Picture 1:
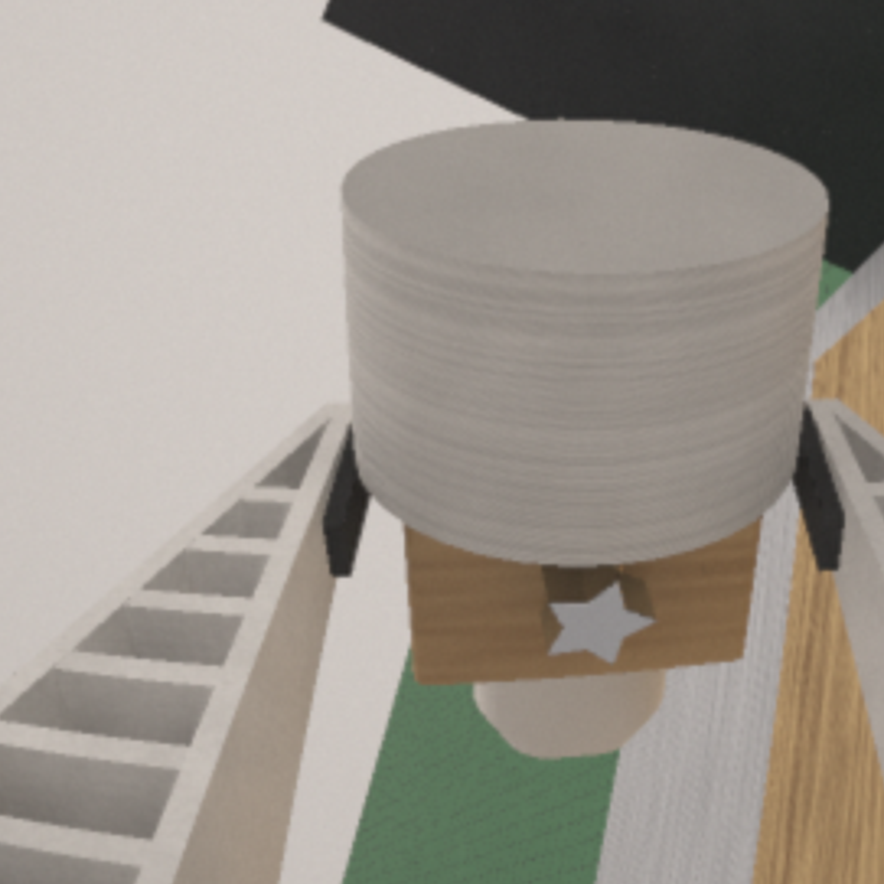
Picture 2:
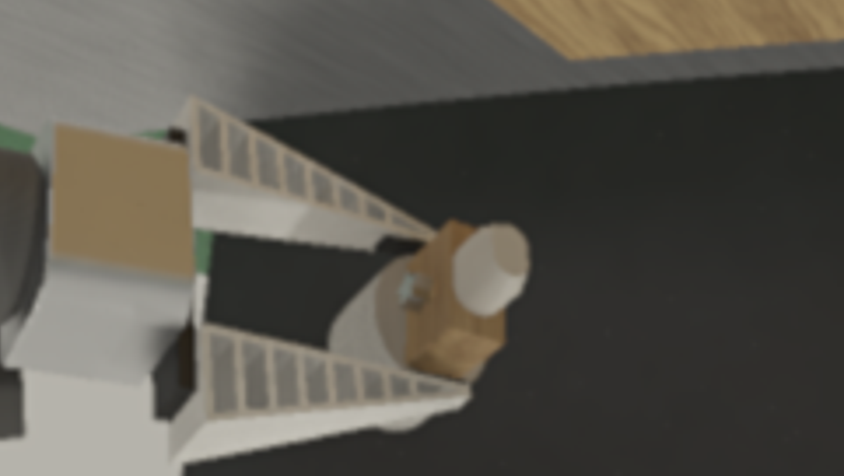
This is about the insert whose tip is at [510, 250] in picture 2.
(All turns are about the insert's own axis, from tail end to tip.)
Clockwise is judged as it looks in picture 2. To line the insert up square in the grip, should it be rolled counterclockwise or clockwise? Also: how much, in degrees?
counterclockwise, 8 degrees

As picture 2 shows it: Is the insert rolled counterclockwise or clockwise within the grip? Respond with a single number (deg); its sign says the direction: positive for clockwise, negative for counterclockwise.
8
